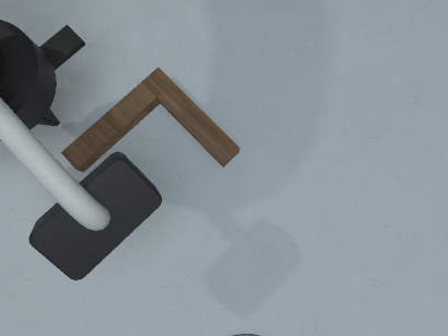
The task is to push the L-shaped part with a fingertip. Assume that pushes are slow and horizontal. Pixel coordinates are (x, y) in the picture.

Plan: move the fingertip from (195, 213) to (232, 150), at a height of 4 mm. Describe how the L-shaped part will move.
It slides, and turns counterclockwise by about 15° (seen from above).
